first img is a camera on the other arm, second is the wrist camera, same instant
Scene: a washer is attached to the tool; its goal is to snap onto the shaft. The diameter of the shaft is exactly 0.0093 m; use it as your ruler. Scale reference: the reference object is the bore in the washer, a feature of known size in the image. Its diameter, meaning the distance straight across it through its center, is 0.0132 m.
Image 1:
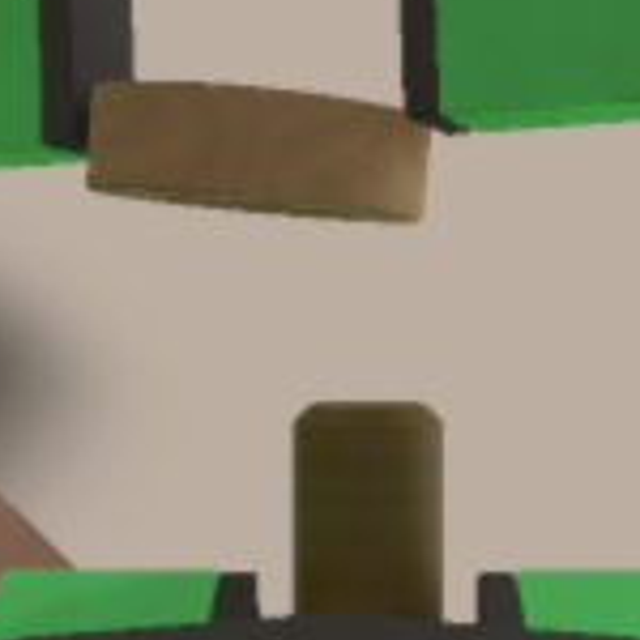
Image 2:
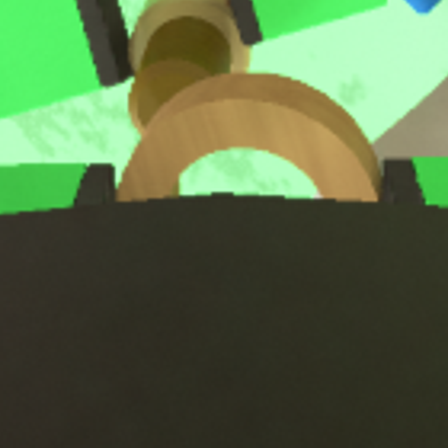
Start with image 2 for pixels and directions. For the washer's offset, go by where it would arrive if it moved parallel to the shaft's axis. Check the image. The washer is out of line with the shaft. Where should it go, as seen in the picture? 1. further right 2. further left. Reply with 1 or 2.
2

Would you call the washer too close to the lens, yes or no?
No

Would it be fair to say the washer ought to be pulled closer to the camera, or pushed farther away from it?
pulled

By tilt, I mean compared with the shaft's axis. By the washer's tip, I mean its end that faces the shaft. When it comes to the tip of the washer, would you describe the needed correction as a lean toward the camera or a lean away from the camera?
Away

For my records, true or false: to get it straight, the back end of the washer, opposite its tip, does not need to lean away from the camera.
True

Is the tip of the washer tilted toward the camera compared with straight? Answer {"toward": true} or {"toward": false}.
{"toward": true}

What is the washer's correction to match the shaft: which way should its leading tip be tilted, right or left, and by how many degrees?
Left, 5 degrees
